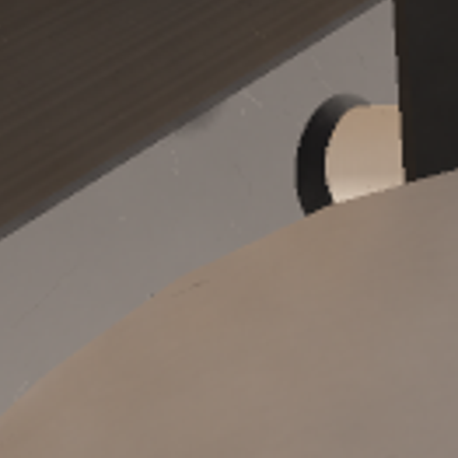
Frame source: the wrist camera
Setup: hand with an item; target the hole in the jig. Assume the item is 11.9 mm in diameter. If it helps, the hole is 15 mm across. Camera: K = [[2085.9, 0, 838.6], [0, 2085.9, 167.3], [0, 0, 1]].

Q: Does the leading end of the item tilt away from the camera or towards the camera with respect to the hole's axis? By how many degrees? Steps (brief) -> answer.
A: Leading end at (356, 167)
10 mm back along its center line: (444, 165)
If it were straight, that would be at (441, 177)
The difference has a component of 2.9 px away from the camera
At about 6.28 px/mm, that's 2.9 / 6.28 = 0.5 mm
Its tail end leans asin(0.5 / 10) = 3° that way, so its leading end points towards the camera
Answer: towards, 3°

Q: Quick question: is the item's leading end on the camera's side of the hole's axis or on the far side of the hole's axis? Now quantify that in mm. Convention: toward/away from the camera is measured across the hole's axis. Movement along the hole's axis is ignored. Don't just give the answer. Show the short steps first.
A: Leading end at (356, 167), hole at (342, 164)
Gap along the axis ≈ 11.7 mm
Pushed straight in, it lands at (261, 156)
Its miss has a component of 81.7 px towards the camera
Scale that way ≈ 6.45 px/mm
Offset = 81.7 / 6.45 = 12.7 mm
Answer: camera's side, 12.7 mm
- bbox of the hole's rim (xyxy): [295, 93, 387, 235]
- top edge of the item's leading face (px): (357, 117)
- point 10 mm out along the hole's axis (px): (420, 173)
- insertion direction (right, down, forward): [-0.90, -0.09, 0.42]
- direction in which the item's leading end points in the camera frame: [-0.93, 0.03, 0.37]
